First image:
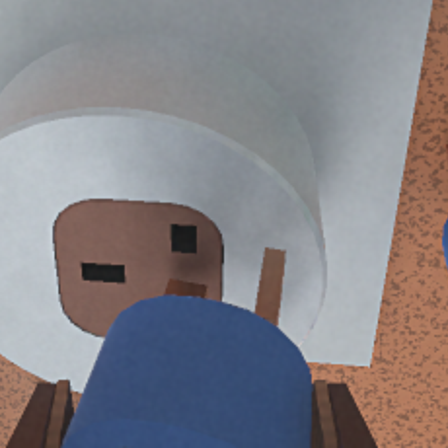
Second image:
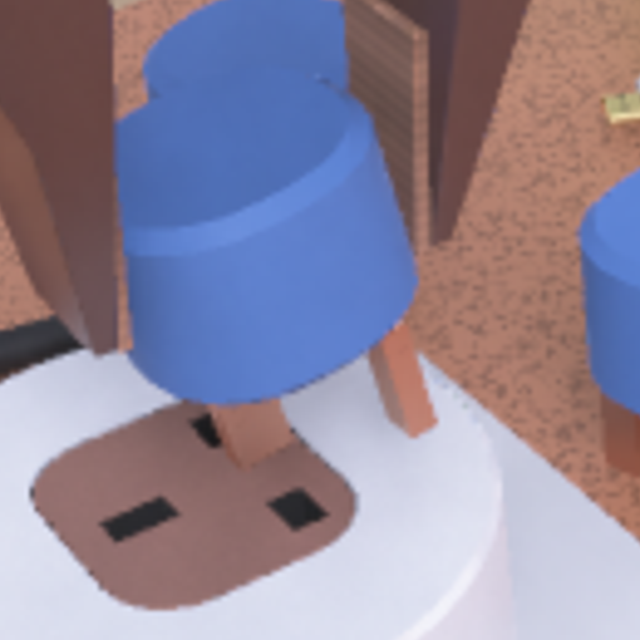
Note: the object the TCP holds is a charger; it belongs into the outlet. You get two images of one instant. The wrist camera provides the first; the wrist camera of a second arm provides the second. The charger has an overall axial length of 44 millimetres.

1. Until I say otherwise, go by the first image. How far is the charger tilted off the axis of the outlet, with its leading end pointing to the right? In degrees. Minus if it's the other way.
8
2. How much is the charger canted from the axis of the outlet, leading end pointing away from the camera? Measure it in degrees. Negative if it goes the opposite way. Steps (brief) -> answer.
If it were straight, the charger would be seen about 50° from end-on
It's seen about 47° from end-on
Its rear end leans 50 - 47 = 3° nearer to the camera, so its leading end points further from the camera
Answer: 3
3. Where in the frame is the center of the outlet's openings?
(138, 275)
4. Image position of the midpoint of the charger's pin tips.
(224, 294)
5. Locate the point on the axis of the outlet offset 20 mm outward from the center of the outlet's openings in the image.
(121, 365)
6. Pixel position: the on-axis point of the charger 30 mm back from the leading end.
(192, 439)
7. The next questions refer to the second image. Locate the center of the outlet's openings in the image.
(191, 496)
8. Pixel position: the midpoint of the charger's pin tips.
(311, 424)
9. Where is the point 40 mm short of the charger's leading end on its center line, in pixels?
(220, 169)
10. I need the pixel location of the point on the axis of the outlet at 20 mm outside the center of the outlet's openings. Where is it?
(166, 369)
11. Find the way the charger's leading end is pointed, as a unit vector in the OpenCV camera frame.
[0.24, 0.75, 0.61]
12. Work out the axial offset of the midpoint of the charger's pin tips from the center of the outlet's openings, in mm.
3.0 mm
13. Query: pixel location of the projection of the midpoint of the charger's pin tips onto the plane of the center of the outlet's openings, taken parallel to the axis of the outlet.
(313, 443)
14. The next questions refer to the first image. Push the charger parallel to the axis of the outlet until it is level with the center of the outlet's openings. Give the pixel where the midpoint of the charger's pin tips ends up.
(225, 282)
